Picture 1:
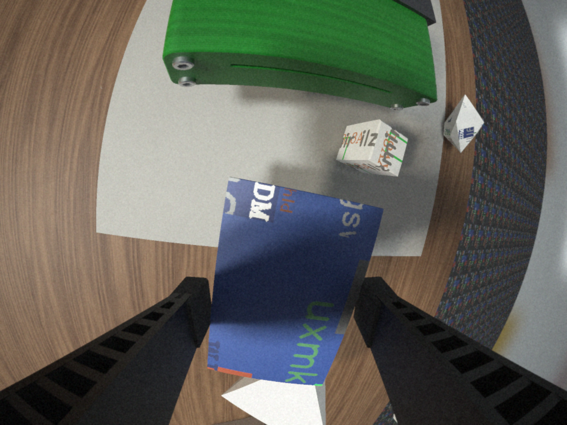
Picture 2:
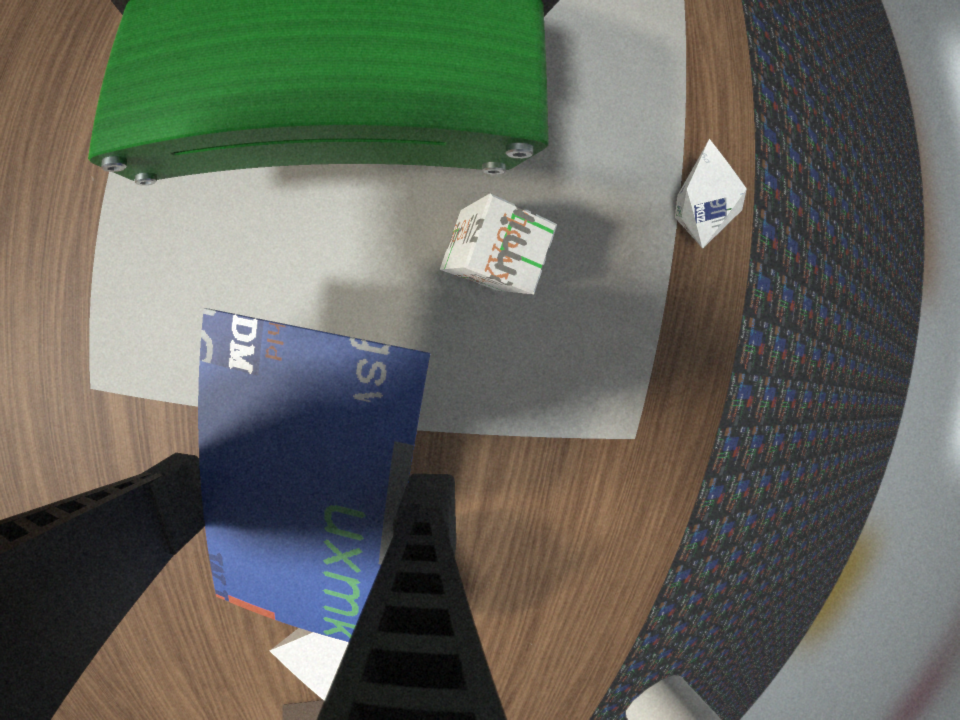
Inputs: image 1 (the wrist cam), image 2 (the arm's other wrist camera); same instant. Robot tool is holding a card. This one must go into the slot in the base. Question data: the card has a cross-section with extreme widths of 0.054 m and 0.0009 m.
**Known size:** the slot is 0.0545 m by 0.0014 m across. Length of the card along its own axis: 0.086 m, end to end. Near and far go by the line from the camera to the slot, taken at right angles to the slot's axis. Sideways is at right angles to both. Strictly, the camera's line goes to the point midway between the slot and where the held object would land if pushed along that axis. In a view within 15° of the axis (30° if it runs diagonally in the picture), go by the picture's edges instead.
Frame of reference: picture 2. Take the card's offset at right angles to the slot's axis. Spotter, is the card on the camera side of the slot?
No
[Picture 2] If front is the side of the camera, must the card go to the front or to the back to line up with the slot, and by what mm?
To the front, 8.3 mm.
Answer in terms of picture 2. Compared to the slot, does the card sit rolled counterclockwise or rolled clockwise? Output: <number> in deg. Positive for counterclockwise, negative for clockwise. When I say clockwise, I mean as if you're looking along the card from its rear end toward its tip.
18.0
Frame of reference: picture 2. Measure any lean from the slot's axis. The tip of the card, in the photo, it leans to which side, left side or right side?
right
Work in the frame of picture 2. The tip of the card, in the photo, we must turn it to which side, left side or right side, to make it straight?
left
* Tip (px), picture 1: [309, 192]
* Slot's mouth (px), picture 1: [323, 76]
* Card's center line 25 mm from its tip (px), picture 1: [294, 263]
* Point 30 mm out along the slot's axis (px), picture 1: [323, 173]
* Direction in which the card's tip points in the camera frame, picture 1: [0.20, -0.97, -0.15]
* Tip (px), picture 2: [304, 327]
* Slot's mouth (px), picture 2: [304, 141]
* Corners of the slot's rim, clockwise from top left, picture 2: [175, 152], [441, 142], [439, 144], [178, 154]
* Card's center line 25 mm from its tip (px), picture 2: [293, 439]
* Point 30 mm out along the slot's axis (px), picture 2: [300, 297]
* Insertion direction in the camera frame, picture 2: [0.01, -0.98, -0.20]
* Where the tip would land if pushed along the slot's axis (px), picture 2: [306, 153]
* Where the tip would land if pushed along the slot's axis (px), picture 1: [310, 83]
